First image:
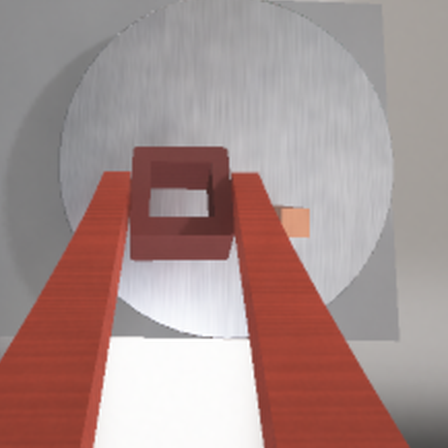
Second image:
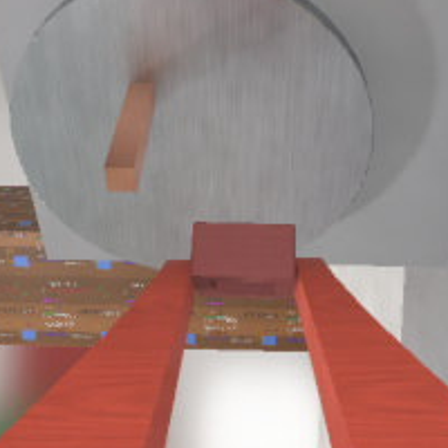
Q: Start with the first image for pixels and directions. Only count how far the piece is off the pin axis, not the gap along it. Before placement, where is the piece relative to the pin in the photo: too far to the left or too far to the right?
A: It's too far to the left.
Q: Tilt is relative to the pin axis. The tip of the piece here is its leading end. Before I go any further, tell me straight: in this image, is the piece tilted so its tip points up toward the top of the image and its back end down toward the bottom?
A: No
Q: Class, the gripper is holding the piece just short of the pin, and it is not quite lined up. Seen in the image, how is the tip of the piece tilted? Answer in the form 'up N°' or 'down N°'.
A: down 31°
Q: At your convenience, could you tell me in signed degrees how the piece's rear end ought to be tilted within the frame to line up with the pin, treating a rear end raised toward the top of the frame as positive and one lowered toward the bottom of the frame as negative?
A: -31°
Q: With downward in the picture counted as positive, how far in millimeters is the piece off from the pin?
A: -3.0 mm
